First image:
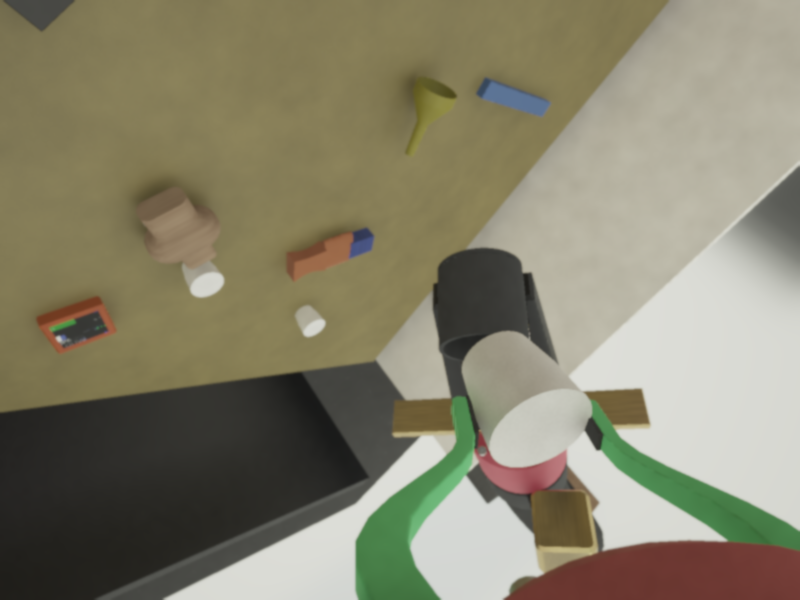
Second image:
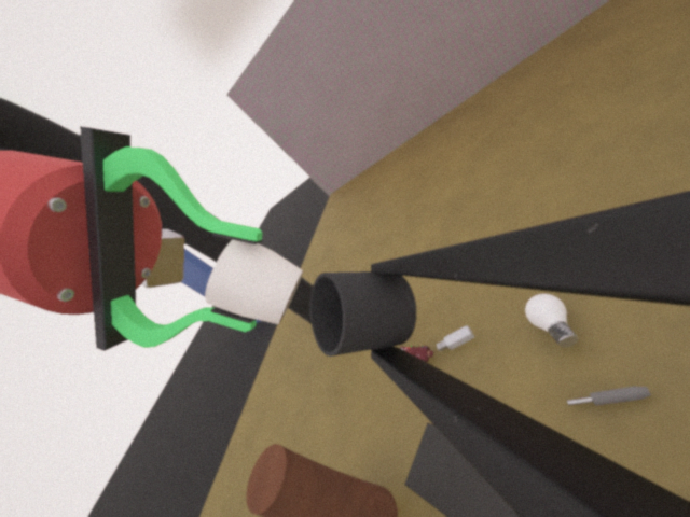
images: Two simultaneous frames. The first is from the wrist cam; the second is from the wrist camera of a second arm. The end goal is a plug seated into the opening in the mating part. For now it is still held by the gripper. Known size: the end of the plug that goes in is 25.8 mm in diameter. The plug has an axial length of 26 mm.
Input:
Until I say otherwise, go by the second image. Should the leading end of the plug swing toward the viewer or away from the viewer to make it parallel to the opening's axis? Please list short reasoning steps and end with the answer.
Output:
If it were straight, the plug would be seen about 71° from end-on
It's seen about 93° from end-on
Its tail end leans 93 - 71 = 22° away from the viewer, so its leading end points toward the viewer
Answer: away
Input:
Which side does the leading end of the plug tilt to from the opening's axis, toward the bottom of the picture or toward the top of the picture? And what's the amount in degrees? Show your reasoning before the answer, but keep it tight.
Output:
Leading end at (291, 297)
20 mm back along its center line: (241, 275)
If it were straight, that would be at (235, 300)
The difference has a component of 25.7 px toward the top of the picture
At about 2.81 px/mm, that's 25.7 / 2.81 = 9.1 mm
Its tail end leans asin(9.1 / 20) = 27° that way, so its leading end points toward the bottom of the picture
Answer: down, 27°
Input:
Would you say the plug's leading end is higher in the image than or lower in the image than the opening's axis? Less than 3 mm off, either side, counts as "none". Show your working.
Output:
Leading end at (291, 297), opening at (325, 313)
Gap along the axis ≈ 8.2 mm
Pushed straight in, it lands at (311, 295)
Its miss has a component of 18.7 px toward the top of the picture
Scale that way ≈ 2.75 px/mm
Offset = 18.7 / 2.75 = 6.8 mm
Answer: higher
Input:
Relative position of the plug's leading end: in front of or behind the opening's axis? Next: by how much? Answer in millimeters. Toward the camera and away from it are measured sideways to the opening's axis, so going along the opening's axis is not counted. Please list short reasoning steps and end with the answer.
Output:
The second image: leading end at (291, 297), opening at (325, 313)
The first image: leading end at (496, 360), opening at (483, 348)
Let g be the gap along the axis, d the offset away from the second image's camera, and s the offset downward in the second image
s ≈ -6.8 mm
In the second image it looks 12.2 mm out along the axis: 0.91 g + 0.41 d + 0.01 s = 12.2
In the first image it looks 3.5 mm out along the axis: 0.95 g - 0.31 d + 0.09 s = 3.5
Solving: g = 8.2 mm, d = 11.8 mm
Answer: behind, 11.8 mm
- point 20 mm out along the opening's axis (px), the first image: (487, 411)
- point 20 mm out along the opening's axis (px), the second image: (268, 318)
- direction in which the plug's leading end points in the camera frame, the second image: [0.91, 0.40, 0.05]
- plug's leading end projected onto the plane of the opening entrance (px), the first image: (495, 334)
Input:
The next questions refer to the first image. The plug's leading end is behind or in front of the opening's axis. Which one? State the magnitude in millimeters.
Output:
in front, 13.0 mm
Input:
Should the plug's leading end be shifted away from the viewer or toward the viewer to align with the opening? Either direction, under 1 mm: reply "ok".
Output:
away
